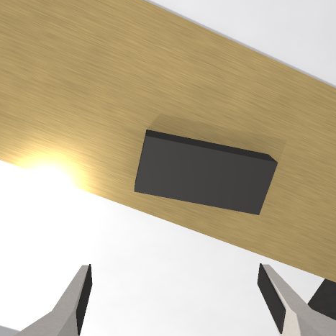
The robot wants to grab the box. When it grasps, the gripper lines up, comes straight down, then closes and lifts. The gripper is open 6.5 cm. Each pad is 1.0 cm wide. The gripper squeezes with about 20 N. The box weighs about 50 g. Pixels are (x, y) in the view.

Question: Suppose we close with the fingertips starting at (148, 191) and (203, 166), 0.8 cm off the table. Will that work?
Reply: No.
